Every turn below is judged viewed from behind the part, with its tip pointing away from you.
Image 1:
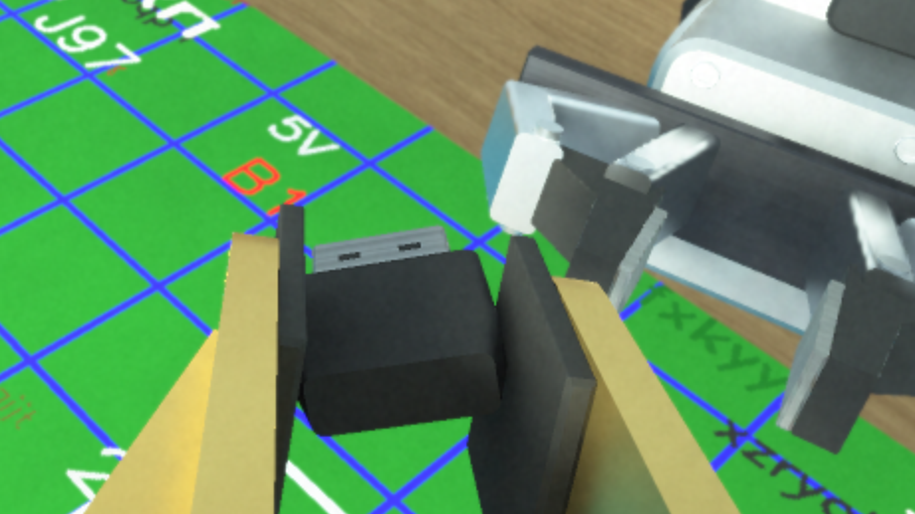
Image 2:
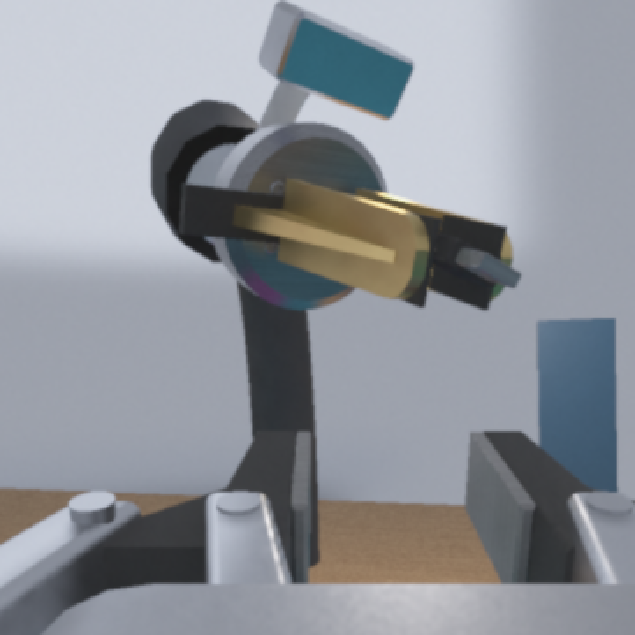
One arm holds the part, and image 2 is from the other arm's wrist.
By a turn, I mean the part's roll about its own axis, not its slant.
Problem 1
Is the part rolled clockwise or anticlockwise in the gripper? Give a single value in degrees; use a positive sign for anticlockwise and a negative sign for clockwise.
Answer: 19
